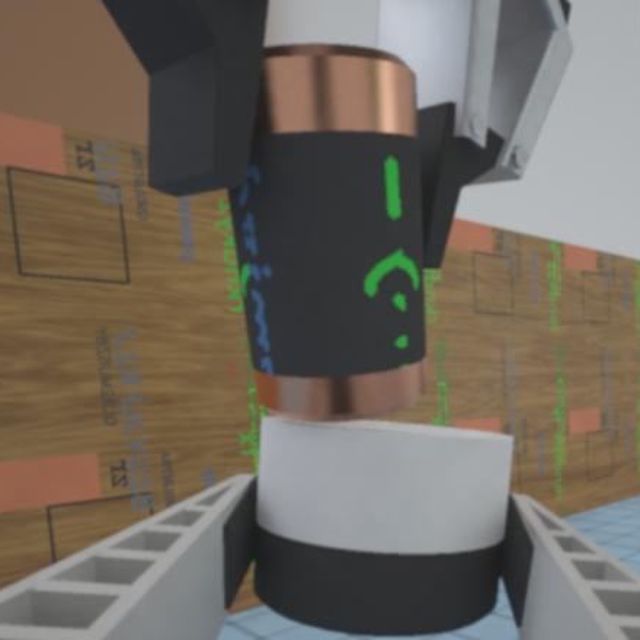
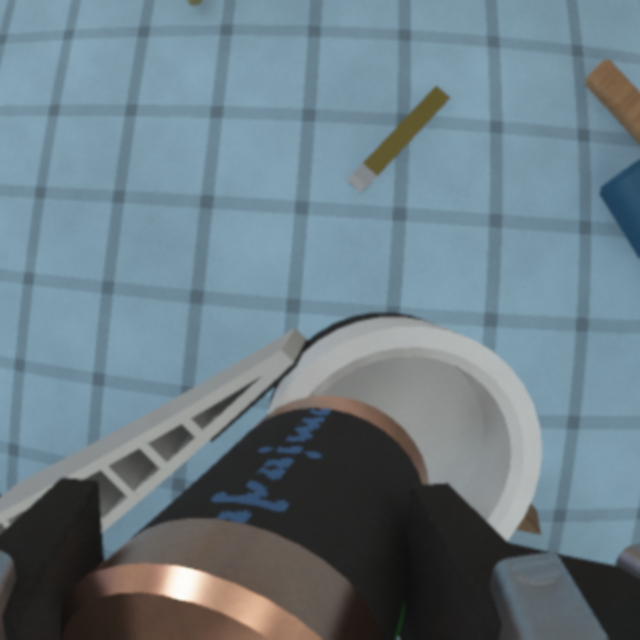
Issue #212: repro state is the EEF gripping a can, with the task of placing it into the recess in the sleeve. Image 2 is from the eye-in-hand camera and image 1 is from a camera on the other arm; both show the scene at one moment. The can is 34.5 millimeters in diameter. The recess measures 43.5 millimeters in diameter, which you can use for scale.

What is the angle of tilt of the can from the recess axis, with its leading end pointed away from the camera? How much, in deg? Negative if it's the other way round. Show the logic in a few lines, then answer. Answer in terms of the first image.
If it were straight, the can would be seen about 90° from end-on
It's seen about 75° from end-on
Its tail end leans 90 - 75 = 15° towards the camera, so its leading end points away from the camera
So: 15
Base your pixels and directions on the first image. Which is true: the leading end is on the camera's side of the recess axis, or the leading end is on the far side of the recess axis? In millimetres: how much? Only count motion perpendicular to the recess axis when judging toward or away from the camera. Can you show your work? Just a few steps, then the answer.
The first image: leading end at (344, 400), recess at (389, 426)
The second image: leading end at (333, 483), recess at (404, 471)
Let g be the gap along the axis, d the offset away from the first image's camera, and s the offset to the right in the first image
s ≈ -10.0 mm
In the first image it looks 4.7 mm out along the axis: 1.0 g + 0.04 d = 4.7
In the second image it looks -12.2 mm across the axis (right is positive): 0.95 d + 0.32 s = -12.2
Solving: g = 5.1 mm, d = -9.5 mm
So: camera's side, 9.5 mm
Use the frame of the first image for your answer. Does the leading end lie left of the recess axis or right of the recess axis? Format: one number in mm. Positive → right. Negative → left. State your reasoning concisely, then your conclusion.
Leading end at (344, 400), recess at (389, 426)
Gap along the axis ≈ 5.2 mm
Pushed straight in, it lands at (342, 425)
Its miss has a component of 46.7 px left
Scale that way ≈ 4.68 px/mm
Offset = 46.7 / 4.68 = 10.0 mm
So: -10.0
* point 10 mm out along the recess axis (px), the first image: (392, 381)
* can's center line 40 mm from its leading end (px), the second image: (255, 613)
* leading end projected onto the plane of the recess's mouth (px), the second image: (331, 473)
